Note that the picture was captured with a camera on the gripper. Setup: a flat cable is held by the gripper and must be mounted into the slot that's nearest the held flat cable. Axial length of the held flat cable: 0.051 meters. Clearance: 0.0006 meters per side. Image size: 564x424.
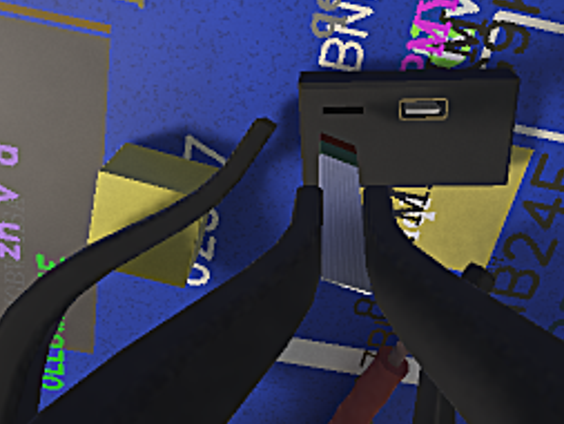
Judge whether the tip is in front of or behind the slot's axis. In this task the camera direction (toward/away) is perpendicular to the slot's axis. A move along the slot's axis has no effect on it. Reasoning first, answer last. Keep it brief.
Tip at (337, 140), slot at (343, 110)
Gap along the axis ≈ 11.8 mm
Pushed straight in, it lands at (337, 124)
Its miss has a component of 13.3 px away from the viewer
Scale that way ≈ 3.25 px/mm
Offset = 13.3 / 3.25 = 4.1 mm
So: Behind
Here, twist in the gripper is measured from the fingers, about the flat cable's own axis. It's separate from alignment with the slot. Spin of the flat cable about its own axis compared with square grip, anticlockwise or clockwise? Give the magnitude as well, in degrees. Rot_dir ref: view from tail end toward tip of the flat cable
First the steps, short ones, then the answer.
Across its tip, its midline runs from (320, 133) to (355, 146)
Square in the fingers, that would run from (318, 140) to (357, 139)
So it's rolled about 27° clockwise
So: Clockwise, 27°
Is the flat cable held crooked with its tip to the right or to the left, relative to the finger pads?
Left
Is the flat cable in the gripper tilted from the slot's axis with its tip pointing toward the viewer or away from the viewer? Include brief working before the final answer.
If it were straight, the flat cable would be seen about 23° from end-on
It's seen about 32° from end-on
Its tail end leans 32 - 23 = 9° away from the viewer, so its tip points toward the viewer
So: Toward
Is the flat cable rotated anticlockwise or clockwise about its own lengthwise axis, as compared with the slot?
Clockwise
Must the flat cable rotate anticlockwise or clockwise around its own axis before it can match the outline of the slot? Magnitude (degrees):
Anticlockwise, 27°
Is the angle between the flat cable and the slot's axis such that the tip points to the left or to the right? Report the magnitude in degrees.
Left, 1°
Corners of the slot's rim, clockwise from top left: (323, 107), (363, 107), (363, 113), (323, 114)
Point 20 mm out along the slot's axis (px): (344, 137)
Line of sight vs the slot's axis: 20°
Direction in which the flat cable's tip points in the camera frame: [-0.02, -0.54, 0.84]
